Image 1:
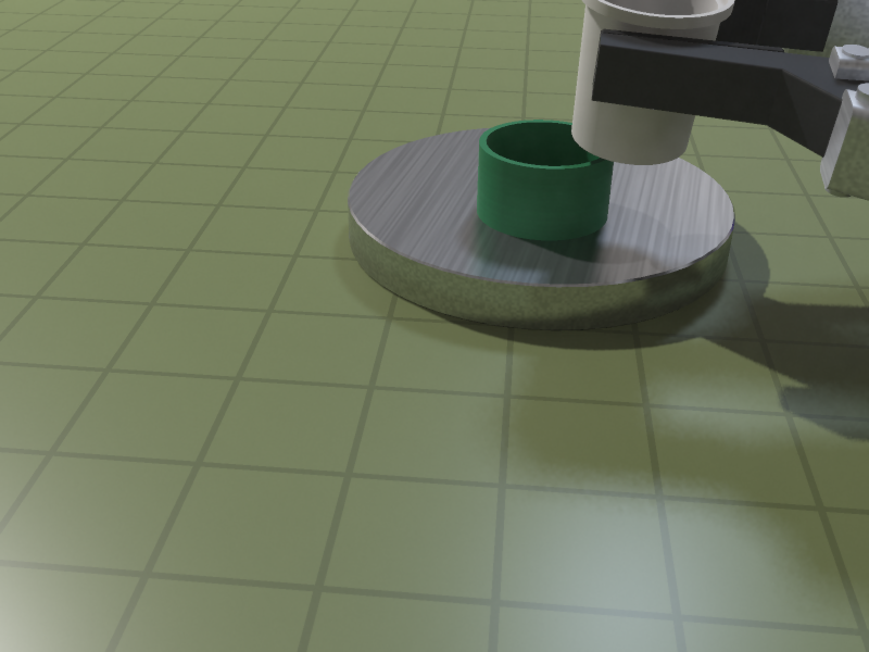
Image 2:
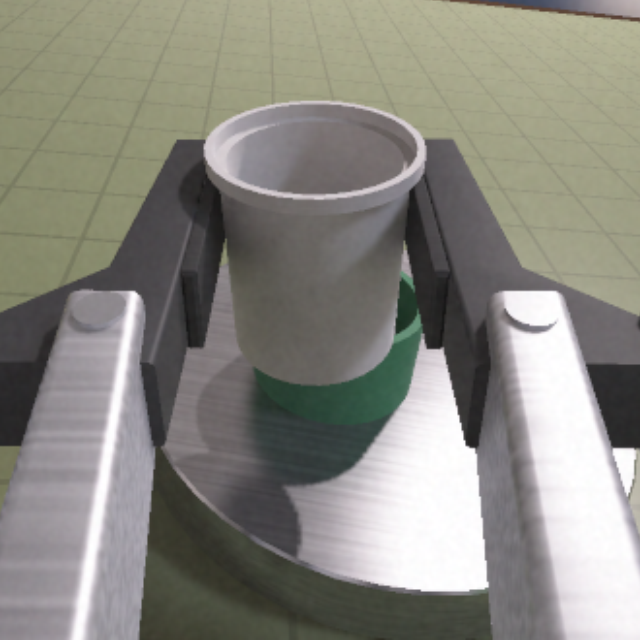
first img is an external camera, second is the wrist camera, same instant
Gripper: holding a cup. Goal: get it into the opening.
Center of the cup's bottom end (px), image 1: (629, 136)
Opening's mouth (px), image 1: (547, 142)
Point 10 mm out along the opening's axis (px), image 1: (550, 95)
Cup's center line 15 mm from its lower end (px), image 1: (642, 64)
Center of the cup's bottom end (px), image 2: (314, 327)
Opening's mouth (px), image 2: (343, 293)
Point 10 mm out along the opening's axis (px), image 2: (352, 241)
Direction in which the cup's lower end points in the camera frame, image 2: [0.01, 0.88, 0.48]
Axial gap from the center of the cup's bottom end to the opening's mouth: 4.6 mm
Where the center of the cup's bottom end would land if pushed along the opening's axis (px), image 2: (310, 352)
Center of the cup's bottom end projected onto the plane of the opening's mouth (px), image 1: (626, 158)
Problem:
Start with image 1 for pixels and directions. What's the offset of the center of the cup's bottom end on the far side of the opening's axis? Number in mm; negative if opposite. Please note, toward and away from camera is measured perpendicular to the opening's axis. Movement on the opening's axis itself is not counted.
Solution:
-5.4
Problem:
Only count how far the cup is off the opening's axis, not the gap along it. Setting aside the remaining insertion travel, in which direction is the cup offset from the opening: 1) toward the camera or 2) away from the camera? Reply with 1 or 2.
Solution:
1
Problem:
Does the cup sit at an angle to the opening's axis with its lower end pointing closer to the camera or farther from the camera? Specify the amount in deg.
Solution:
7 degrees farther
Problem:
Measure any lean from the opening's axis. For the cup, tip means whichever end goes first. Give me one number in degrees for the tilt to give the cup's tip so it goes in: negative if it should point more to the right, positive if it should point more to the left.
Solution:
-3°
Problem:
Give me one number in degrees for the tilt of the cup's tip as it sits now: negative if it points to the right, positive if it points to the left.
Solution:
+3°
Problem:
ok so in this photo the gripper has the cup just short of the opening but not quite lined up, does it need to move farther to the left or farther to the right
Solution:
farther to the left
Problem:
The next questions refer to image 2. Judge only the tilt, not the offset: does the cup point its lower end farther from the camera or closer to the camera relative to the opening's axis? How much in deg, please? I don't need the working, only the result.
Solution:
4 degrees farther
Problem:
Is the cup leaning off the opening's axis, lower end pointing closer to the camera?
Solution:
No
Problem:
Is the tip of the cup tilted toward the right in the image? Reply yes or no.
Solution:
yes
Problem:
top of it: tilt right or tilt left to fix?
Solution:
right
